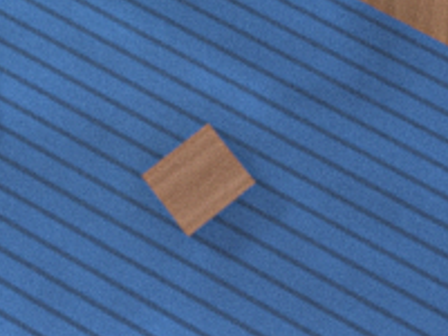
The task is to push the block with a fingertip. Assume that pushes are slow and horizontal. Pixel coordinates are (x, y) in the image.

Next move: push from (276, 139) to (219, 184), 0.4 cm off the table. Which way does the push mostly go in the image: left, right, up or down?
left

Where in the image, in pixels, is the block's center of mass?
(198, 180)

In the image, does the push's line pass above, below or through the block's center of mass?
Below it

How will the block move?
It slides, and turns clockwise by about 30° (seen from above).
